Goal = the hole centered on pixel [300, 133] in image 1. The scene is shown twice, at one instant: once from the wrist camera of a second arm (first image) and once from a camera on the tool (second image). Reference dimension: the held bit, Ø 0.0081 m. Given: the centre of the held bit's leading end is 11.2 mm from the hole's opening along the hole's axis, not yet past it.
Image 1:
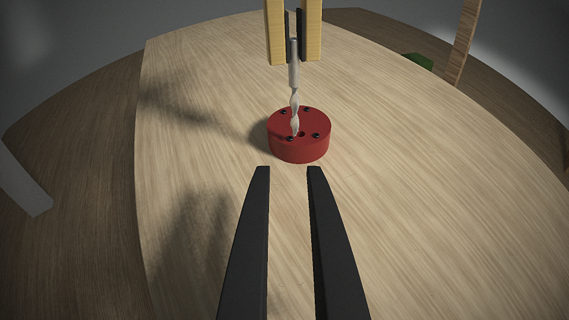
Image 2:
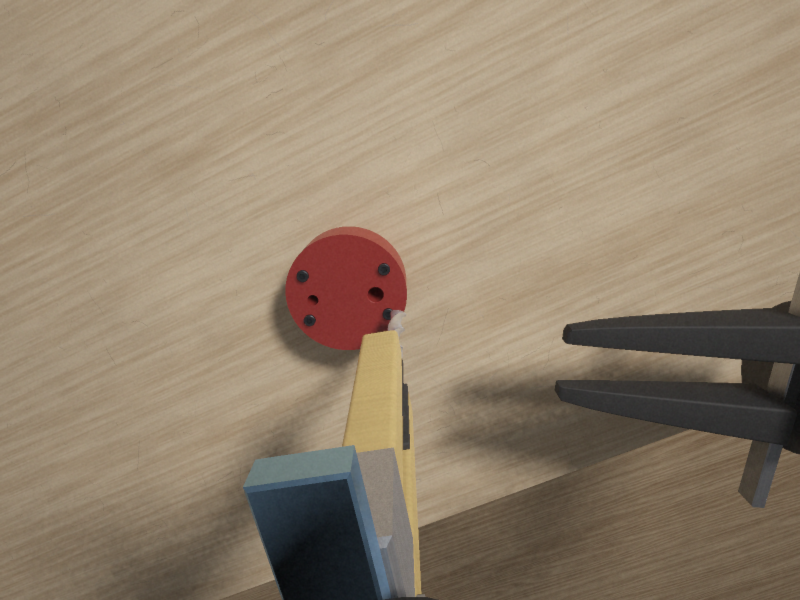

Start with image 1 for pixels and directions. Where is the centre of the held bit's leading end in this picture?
(294, 133)
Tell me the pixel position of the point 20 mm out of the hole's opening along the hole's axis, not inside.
(300, 116)
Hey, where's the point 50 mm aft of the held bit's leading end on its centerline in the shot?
(294, 81)
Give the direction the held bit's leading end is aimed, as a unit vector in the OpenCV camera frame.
[0.04, 0.71, 0.70]
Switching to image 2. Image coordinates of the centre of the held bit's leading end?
(398, 313)
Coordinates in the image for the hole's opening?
(375, 295)
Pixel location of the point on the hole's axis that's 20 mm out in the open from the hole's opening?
(373, 307)
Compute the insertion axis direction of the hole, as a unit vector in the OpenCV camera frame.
[0.00, -0.32, 0.95]
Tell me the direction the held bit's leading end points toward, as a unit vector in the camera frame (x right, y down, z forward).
[0.05, -0.32, 0.95]
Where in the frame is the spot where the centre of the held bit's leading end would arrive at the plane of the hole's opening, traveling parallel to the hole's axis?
(398, 306)
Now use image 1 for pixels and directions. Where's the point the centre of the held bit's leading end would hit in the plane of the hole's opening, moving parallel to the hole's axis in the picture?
(294, 143)
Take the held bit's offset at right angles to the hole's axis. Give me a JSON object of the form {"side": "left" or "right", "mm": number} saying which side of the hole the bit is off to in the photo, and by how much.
{"side": "left", "mm": 5}
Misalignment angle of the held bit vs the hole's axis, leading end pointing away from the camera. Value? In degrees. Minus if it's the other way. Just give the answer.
-3
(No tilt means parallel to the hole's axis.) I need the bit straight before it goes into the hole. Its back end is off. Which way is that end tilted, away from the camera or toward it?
Away from the camera.
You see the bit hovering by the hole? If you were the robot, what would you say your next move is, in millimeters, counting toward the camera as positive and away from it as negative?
-13 mm
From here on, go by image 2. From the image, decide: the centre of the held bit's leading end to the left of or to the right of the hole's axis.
Right
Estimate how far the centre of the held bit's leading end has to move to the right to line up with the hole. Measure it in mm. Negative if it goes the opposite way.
-13
